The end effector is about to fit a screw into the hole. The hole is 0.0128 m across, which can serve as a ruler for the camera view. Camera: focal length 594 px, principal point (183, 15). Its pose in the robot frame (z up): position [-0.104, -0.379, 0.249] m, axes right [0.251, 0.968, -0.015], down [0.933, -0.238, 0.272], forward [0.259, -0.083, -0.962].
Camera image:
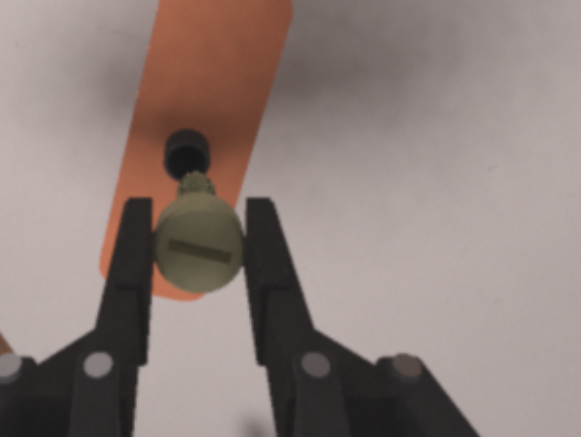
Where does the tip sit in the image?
(196, 190)
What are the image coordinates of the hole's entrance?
(186, 163)
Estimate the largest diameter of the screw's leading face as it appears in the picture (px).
38
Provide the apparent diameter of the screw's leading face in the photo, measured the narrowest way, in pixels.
36
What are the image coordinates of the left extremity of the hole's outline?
(167, 163)
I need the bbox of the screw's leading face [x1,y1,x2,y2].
[177, 172, 214, 209]
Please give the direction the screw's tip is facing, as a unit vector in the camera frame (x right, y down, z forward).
[0.00, -0.08, 1.00]
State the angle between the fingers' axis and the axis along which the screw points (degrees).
13.0
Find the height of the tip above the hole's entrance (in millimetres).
11
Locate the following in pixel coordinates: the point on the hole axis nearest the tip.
(186, 182)
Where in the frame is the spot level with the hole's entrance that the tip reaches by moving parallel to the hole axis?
(195, 171)
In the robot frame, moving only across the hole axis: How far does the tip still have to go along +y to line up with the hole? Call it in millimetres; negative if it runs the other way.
-2
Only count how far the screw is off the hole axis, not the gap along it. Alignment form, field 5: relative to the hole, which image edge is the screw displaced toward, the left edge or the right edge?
Right edge
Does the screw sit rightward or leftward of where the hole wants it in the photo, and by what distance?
Rightward, 3 mm
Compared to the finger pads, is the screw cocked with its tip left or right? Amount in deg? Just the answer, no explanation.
0.0 deg
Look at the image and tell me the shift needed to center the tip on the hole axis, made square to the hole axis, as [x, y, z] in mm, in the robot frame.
[-3.5, -2.1, 0.0]
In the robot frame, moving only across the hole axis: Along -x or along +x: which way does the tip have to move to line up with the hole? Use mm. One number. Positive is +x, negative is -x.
-3
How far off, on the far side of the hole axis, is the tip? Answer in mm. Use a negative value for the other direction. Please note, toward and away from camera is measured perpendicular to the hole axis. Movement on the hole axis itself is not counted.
3
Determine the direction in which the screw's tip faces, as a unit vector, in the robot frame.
[0.18, -0.06, -0.98]
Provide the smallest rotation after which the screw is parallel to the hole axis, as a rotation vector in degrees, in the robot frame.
[4, 10, 0]
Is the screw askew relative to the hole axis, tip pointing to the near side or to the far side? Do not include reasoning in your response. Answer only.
far side
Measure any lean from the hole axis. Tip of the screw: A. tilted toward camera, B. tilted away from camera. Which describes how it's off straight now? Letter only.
B
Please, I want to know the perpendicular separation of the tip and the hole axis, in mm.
4
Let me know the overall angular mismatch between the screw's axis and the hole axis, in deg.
11.0
